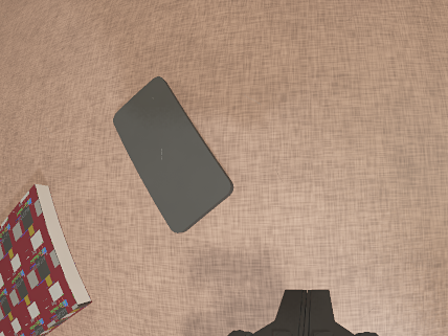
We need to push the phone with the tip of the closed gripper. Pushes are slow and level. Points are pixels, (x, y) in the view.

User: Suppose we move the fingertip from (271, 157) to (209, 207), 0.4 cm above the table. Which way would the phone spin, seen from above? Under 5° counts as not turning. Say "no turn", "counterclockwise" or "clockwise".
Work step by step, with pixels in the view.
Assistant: In the view, it goes mostly left.
The center of mass is at (165, 149).
The push's line passes below the center of mass.
Pushing left, below the center of mass, turns it clockwise.
Answer: clockwise
